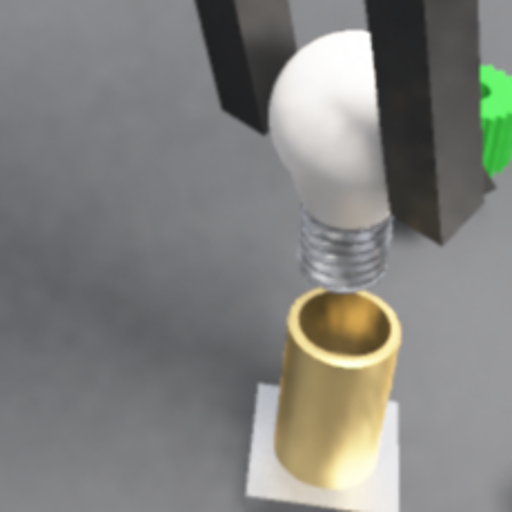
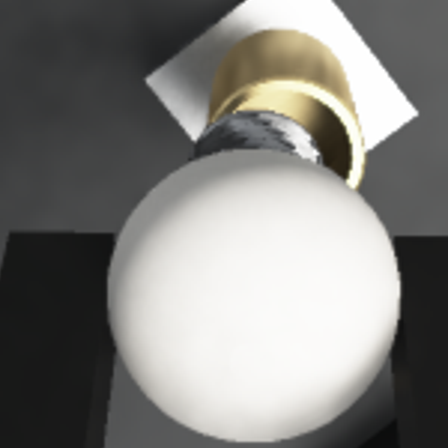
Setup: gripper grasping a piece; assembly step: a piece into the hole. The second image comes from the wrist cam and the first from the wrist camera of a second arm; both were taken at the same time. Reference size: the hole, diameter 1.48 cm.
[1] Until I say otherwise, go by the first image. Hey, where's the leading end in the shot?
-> (341, 263)
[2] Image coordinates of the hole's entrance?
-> (344, 323)
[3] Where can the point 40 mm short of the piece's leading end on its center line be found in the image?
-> (359, 55)
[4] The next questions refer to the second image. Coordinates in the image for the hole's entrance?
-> (284, 157)
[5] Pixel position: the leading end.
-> (255, 171)
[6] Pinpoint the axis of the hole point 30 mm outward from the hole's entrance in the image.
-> (289, 247)
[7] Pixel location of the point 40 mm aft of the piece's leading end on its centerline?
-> (252, 356)
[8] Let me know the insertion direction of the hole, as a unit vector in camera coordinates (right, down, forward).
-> [0.01, -0.32, 0.95]
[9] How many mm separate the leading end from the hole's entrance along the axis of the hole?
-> 10 mm
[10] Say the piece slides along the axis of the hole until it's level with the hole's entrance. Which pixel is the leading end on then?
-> (256, 146)
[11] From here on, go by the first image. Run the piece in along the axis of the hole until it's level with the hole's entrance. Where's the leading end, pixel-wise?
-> (334, 309)
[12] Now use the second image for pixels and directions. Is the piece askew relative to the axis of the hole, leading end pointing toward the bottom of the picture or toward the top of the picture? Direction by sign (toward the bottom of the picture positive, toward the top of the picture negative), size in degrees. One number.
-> -5
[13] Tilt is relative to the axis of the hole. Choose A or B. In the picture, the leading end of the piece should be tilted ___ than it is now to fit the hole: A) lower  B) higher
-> A
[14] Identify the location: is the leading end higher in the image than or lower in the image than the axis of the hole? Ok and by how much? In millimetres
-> Higher, 1 mm
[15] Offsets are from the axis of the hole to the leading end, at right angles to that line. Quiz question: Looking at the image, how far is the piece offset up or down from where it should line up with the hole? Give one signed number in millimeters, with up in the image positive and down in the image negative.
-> +1 mm
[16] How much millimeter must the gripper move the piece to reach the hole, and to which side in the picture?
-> 3 mm to the right
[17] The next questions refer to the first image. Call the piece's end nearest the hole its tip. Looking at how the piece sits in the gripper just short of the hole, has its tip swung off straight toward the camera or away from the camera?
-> Its tip has swung 4° away from the camera.
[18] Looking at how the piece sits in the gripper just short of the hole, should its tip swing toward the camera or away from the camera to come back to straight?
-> Its tip should swing 4° toward the camera.
